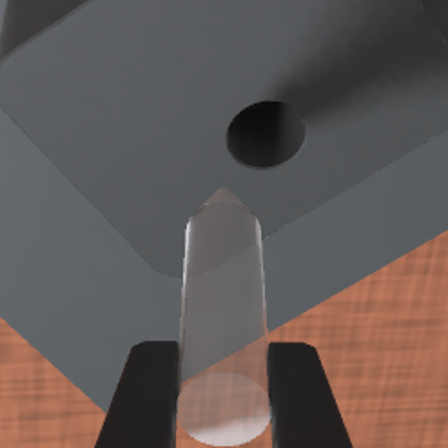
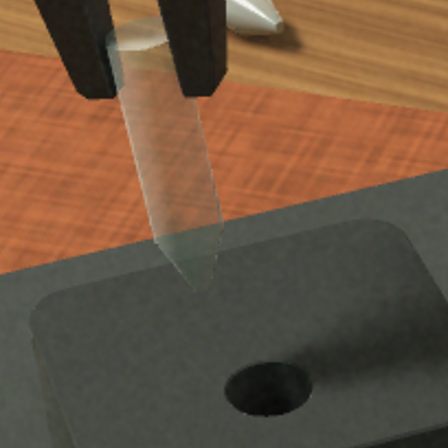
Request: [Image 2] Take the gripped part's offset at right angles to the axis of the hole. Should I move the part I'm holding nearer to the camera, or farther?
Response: I should move it nearer.
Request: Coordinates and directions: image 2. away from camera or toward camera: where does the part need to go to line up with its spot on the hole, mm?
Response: toward camera, 6.1 mm
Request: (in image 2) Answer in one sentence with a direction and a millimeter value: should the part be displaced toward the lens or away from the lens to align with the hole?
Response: It should be displaced 6.1 mm toward the lens.
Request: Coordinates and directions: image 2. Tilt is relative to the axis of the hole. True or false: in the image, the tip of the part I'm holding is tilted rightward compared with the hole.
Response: True
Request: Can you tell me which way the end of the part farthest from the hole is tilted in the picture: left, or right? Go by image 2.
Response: Left
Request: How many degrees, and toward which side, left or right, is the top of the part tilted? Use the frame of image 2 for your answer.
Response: 5 degrees, left
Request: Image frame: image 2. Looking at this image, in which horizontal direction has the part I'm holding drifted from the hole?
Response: To the left.
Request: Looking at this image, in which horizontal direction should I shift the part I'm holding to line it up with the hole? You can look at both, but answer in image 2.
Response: To the right.
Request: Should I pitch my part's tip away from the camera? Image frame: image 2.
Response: Yes.
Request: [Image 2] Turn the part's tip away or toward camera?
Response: away
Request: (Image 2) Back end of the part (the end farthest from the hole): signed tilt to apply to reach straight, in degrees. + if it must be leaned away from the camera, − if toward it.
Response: -6°
